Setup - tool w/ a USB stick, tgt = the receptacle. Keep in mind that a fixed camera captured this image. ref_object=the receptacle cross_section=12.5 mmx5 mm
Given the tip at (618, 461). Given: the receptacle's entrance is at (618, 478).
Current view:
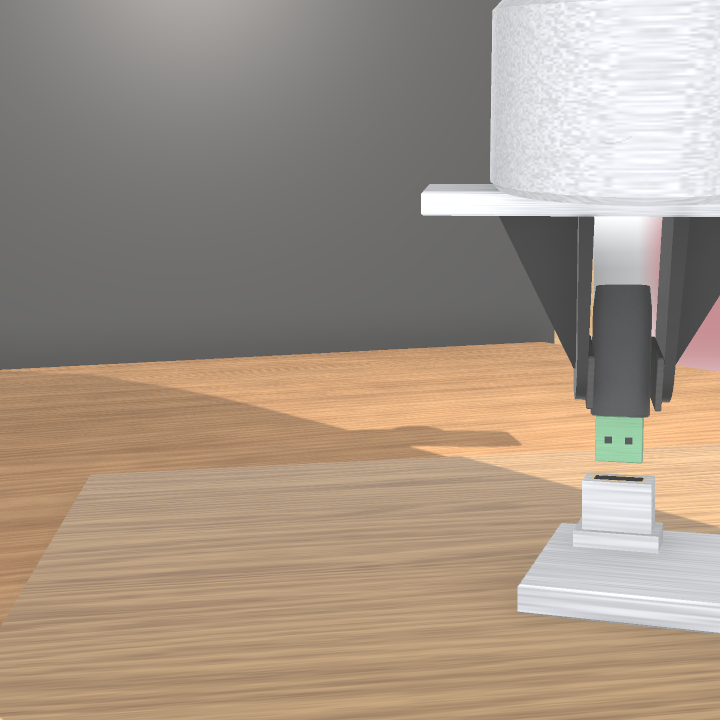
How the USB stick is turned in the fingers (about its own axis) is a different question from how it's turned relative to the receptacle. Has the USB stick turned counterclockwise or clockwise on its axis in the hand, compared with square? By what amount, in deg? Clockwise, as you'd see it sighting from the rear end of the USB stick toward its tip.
Clockwise, 11 degrees
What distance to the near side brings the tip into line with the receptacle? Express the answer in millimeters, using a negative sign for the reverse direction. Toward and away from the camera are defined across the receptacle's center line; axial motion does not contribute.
0
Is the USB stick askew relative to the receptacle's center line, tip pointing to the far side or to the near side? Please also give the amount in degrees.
Near side, 9 degrees
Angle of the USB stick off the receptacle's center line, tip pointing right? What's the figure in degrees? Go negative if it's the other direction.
-1
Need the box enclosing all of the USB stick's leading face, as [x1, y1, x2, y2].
[594, 460, 643, 463]
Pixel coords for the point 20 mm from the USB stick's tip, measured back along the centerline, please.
(620, 386)
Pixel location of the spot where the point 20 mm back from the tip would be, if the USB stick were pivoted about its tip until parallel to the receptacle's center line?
(619, 386)
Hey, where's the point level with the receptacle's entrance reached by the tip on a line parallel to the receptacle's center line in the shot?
(618, 478)
